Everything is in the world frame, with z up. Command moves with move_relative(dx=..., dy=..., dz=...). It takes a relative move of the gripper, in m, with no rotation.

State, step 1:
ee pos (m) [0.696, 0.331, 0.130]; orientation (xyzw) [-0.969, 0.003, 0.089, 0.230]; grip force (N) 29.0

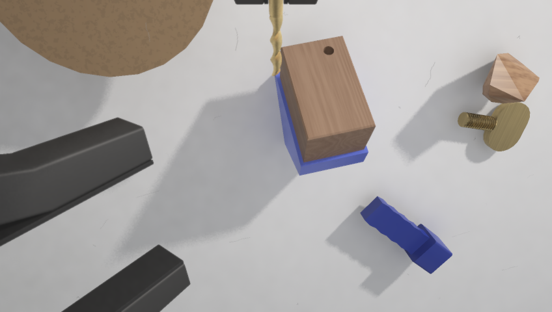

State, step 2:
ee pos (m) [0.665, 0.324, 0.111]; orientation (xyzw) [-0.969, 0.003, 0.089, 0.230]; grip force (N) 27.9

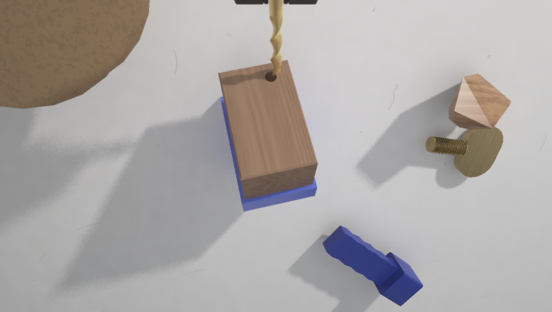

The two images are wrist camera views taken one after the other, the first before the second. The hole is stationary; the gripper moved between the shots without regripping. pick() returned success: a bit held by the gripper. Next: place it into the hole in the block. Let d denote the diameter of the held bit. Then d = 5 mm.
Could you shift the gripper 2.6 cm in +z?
move_relative(dx=0.000, dy=0.000, dz=0.026)
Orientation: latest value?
[-0.969, 0.003, 0.089, 0.230]
